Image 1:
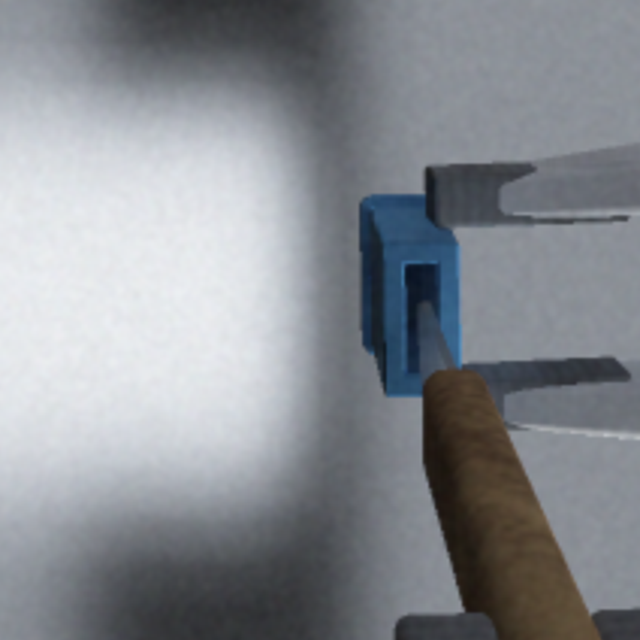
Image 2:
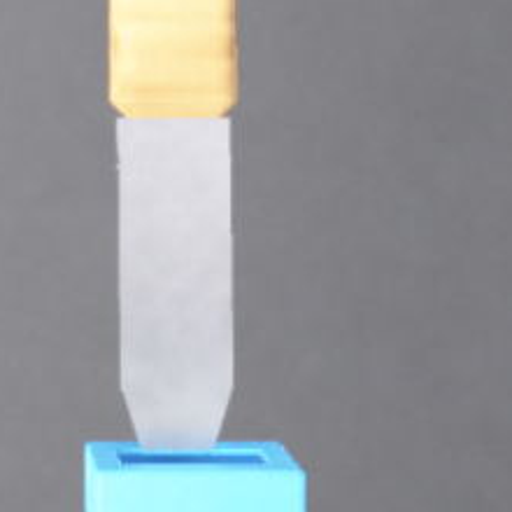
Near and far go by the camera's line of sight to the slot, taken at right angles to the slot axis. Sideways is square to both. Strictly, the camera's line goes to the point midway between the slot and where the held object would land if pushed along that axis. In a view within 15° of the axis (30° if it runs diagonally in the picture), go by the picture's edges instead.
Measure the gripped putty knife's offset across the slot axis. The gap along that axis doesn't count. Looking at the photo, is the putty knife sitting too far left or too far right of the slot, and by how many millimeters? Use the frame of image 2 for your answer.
Too far left, 1.7 mm
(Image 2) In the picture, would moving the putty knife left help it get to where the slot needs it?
No
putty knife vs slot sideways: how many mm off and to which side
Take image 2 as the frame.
1.7 mm, left
